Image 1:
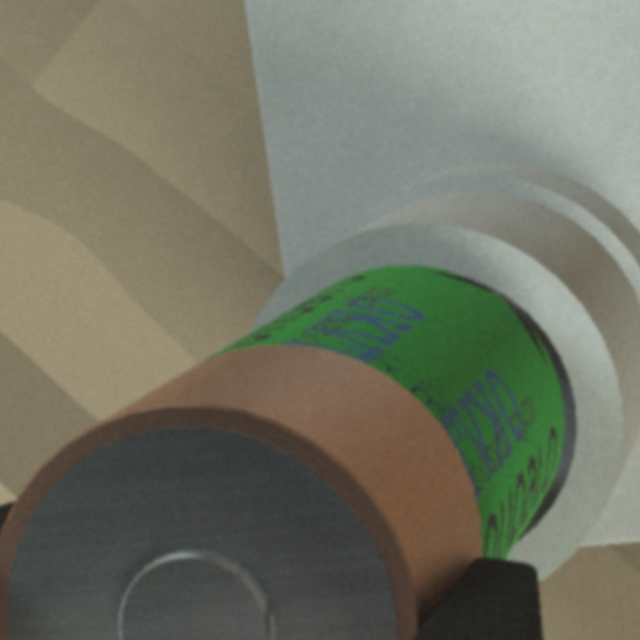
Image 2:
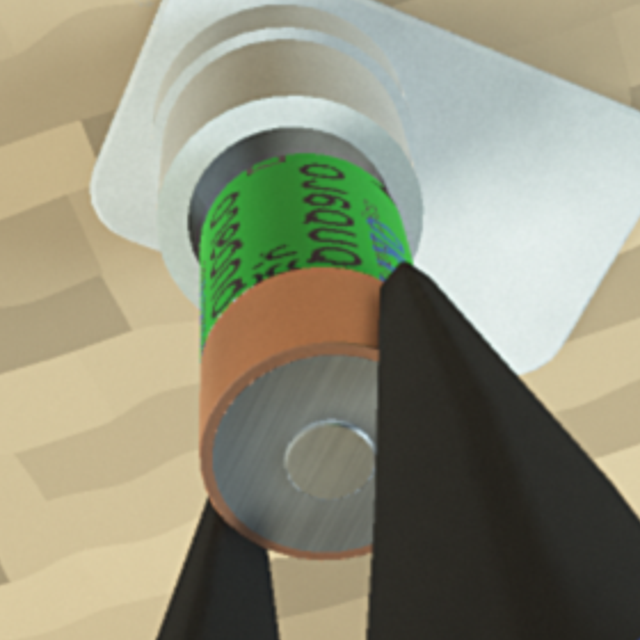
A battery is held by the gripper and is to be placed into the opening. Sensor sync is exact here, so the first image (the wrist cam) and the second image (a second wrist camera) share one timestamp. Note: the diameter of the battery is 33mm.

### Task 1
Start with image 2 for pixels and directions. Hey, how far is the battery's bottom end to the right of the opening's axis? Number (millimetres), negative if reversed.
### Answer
+1.6
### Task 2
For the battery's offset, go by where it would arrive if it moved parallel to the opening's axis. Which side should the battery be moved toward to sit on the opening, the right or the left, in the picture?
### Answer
left
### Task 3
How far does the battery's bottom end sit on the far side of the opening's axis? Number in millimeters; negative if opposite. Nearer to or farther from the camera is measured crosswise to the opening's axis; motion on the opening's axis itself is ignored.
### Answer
+1.5
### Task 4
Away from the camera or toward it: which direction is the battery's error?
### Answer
Away from the camera.
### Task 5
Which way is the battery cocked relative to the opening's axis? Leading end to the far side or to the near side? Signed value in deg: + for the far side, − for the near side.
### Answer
0
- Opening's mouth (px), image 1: (426, 420)
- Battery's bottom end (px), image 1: (412, 416)
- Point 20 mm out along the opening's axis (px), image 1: (377, 470)
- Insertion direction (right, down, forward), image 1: [0.11, -0.12, 0.99]
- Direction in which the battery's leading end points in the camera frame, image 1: [0.12, -0.12, 0.99]
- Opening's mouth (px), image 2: (290, 222)
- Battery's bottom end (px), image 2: (302, 247)
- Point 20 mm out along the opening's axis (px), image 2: (295, 278)
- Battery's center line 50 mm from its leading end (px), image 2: (323, 411)
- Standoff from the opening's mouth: 6.7 mm
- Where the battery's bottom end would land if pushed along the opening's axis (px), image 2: (300, 229)
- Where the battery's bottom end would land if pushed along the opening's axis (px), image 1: (427, 401)
